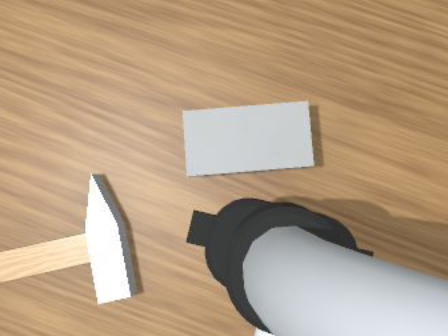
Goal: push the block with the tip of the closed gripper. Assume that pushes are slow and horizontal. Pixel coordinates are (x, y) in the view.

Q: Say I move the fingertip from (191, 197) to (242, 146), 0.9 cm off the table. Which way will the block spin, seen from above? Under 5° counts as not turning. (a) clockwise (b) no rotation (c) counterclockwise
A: a
